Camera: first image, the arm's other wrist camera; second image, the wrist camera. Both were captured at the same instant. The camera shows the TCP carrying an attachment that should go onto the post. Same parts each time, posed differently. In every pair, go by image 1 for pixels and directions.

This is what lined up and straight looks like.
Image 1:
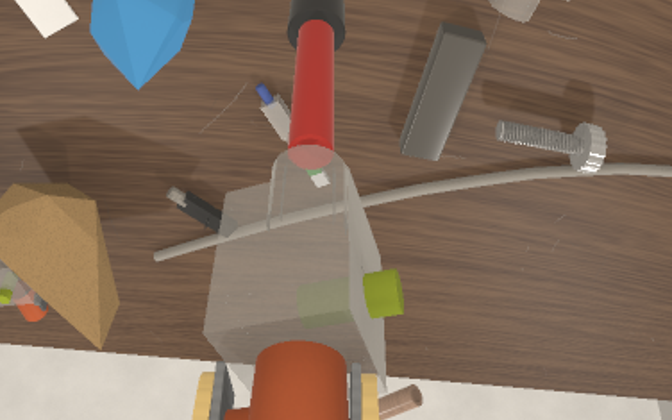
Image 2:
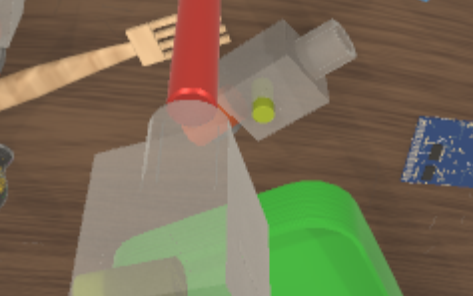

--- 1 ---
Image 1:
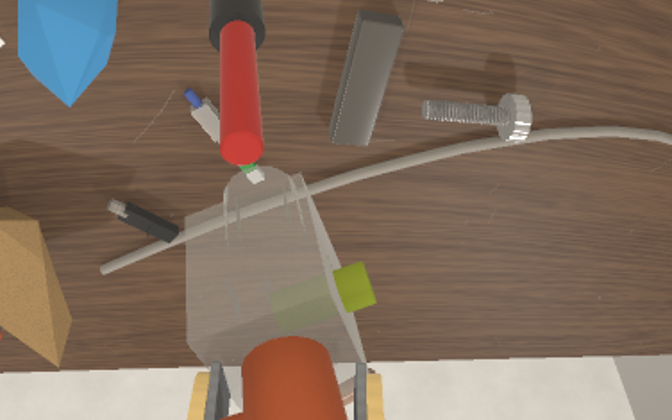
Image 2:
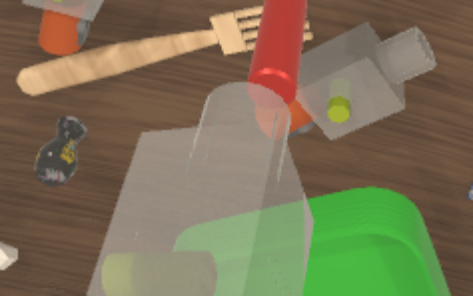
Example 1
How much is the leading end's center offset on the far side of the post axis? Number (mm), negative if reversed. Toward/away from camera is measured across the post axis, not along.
3.9
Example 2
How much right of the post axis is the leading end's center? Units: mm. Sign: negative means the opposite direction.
3.8
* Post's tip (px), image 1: (241, 150)
